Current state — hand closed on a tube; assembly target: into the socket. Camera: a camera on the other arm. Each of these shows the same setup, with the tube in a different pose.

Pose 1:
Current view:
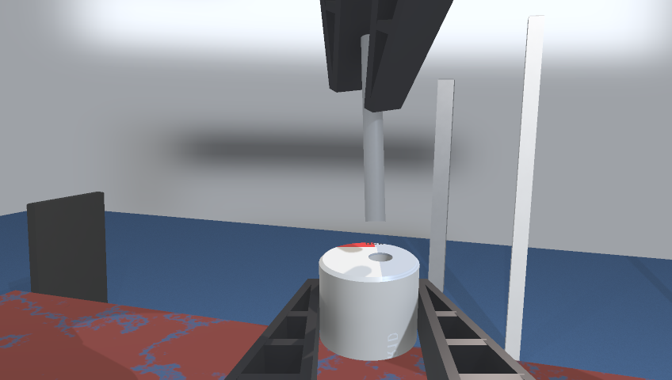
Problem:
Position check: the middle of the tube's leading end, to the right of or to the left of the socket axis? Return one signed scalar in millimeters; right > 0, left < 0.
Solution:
-2
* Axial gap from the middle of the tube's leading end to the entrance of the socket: 12 mm

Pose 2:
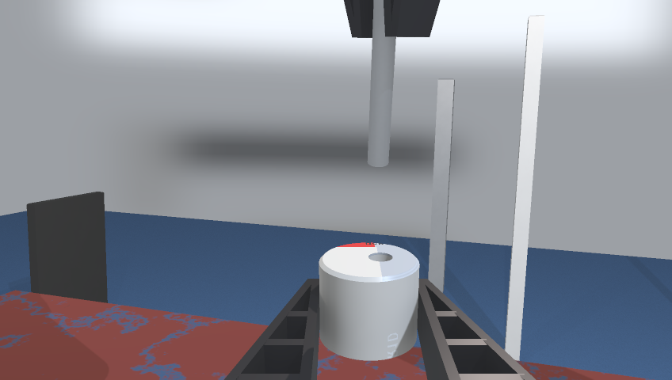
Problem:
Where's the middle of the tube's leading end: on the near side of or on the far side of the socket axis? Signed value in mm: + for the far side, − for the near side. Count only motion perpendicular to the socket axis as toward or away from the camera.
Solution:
-2
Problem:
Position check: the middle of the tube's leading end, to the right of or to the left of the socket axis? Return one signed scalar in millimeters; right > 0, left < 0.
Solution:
-1
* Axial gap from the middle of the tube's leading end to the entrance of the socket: 30 mm

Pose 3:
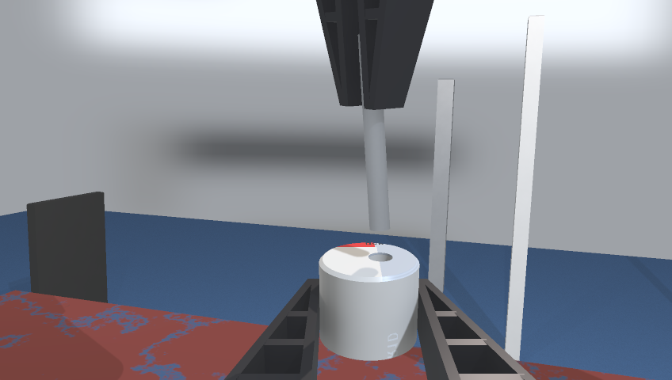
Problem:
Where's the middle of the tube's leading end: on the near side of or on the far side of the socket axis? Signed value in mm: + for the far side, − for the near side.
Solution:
-2
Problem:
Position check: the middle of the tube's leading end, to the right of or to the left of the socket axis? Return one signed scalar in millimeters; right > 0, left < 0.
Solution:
0
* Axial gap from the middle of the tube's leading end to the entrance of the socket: 10 mm

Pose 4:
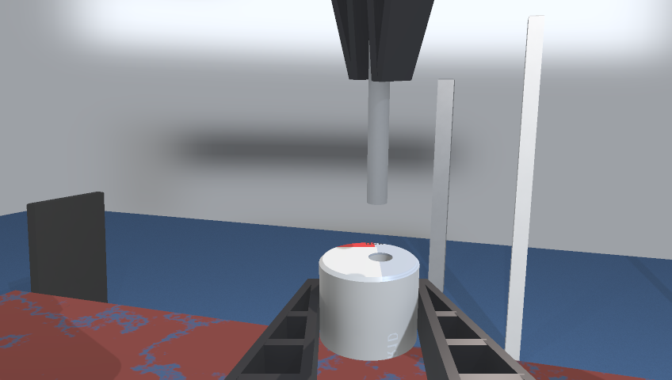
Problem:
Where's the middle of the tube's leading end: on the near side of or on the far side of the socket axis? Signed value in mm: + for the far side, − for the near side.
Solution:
+1
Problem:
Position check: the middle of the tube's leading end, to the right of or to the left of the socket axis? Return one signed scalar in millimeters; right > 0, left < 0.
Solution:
-1
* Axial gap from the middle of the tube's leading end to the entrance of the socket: 18 mm

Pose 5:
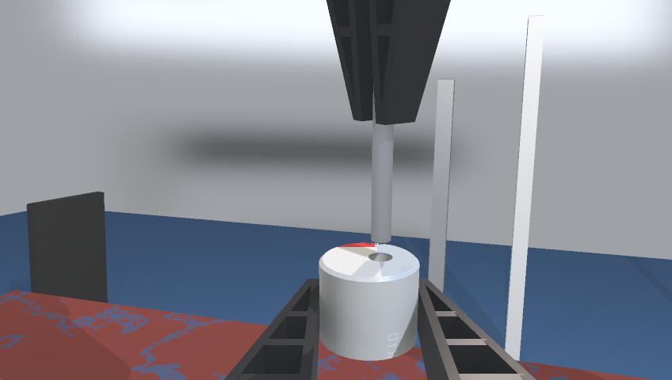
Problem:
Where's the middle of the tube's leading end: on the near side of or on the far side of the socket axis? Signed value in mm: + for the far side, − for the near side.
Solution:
0
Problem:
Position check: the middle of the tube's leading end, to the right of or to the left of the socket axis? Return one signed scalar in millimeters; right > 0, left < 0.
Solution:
0
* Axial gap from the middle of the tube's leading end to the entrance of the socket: 6 mm
